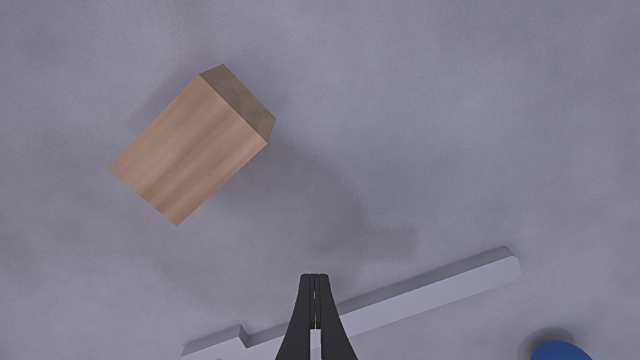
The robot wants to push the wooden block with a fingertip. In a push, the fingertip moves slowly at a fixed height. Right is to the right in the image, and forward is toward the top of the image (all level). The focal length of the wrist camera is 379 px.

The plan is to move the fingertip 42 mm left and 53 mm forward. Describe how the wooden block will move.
It slides, and turns clockwise by about 20° (seen from above).
